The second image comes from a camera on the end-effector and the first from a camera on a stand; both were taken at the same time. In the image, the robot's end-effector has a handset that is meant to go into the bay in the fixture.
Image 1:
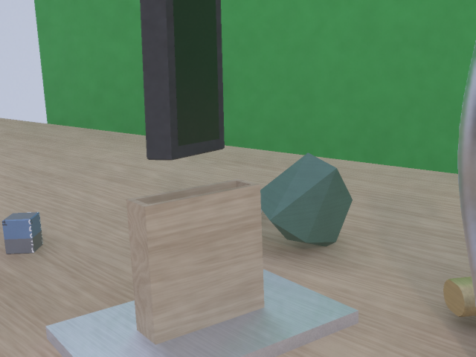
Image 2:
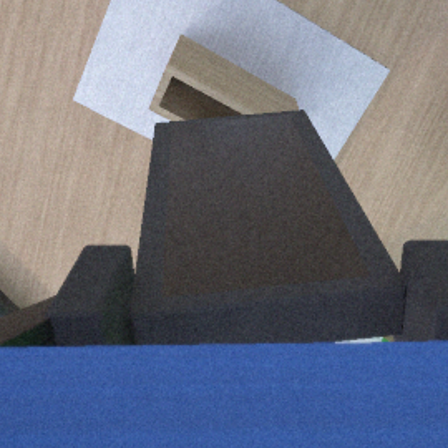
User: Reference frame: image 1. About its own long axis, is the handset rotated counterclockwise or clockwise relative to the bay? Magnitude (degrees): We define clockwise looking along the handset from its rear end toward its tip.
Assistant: 32 degrees counterclockwise
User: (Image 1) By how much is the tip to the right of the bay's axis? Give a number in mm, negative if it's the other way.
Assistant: -1.8
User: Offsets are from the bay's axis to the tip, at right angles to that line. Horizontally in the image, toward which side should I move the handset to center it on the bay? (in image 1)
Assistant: The right.
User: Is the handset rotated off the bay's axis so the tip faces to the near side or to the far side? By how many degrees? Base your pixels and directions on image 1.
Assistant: 4 degrees to the near side
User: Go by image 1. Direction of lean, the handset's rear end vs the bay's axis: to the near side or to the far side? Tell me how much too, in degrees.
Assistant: 4 degrees to the far side
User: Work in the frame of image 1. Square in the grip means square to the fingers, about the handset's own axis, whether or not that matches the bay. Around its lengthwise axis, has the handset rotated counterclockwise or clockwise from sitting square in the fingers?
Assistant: counterclockwise
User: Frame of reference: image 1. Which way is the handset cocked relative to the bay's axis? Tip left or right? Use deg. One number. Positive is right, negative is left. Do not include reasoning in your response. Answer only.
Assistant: -1
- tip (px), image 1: [188, 154]
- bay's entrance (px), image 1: [195, 191]
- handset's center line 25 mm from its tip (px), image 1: [186, 93]
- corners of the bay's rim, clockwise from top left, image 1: [135, 199], [236, 180], [251, 184], [148, 204]
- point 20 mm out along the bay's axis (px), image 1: [192, 144]
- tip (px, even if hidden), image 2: [231, 132]
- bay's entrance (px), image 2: [229, 125]
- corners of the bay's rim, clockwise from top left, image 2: [172, 75], [297, 144], [282, 170], [158, 106]
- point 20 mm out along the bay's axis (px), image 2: [229, 143]
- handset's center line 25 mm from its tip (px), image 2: [236, 156]
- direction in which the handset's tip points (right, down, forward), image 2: [-0.11, -0.54, 0.84]
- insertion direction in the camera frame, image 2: [-0.04, -0.55, 0.83]
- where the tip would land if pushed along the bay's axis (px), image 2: [231, 118]
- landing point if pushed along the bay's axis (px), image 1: [191, 190]
